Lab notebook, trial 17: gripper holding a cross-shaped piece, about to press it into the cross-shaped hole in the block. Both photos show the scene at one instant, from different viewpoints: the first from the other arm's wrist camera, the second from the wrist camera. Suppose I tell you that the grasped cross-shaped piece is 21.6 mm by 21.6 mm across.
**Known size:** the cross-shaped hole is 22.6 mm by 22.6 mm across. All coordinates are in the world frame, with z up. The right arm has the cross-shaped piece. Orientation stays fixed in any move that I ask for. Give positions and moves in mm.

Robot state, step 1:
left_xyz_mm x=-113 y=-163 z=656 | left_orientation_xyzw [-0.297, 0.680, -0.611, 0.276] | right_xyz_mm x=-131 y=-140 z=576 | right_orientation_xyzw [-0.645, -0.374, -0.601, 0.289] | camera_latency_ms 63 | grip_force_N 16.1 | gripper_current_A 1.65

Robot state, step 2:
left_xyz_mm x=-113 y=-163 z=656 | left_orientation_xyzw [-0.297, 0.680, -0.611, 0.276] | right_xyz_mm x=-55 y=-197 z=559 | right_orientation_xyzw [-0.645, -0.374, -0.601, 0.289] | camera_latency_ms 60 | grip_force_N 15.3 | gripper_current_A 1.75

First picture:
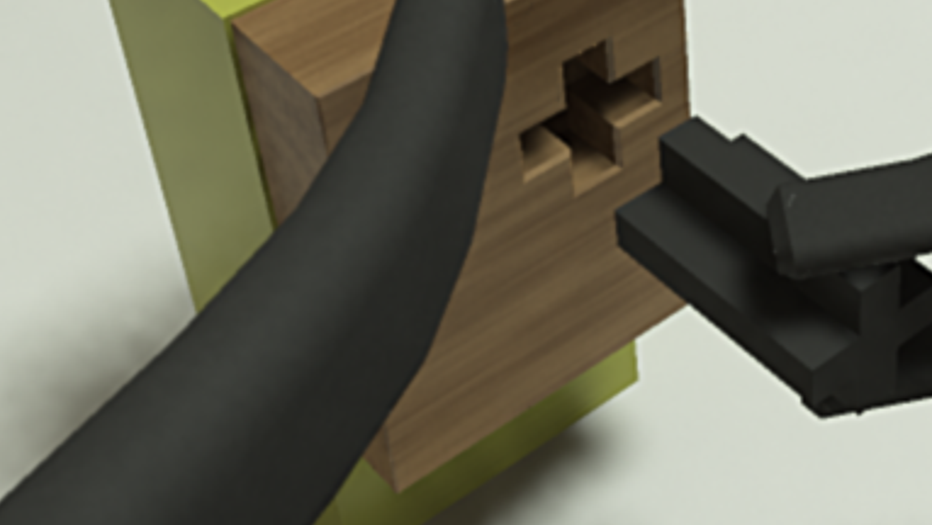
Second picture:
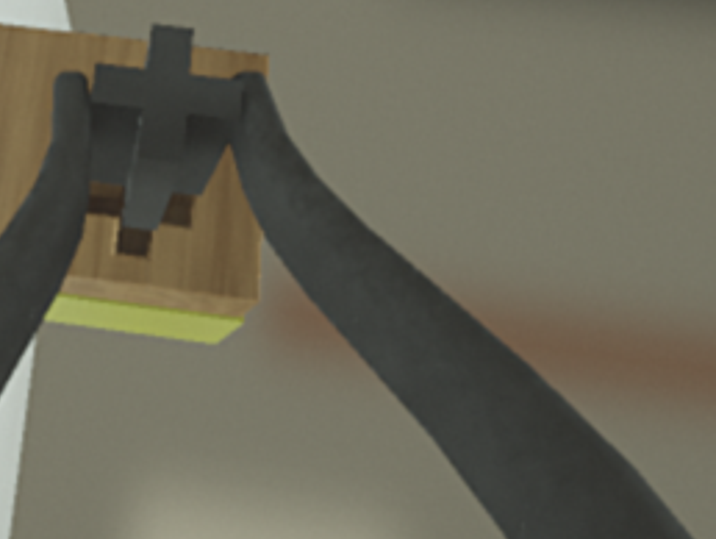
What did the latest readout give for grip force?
15.3 N

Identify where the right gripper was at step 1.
x=-131 y=-140 z=576

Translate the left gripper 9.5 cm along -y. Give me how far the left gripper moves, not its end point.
x=0 y=-95 z=0
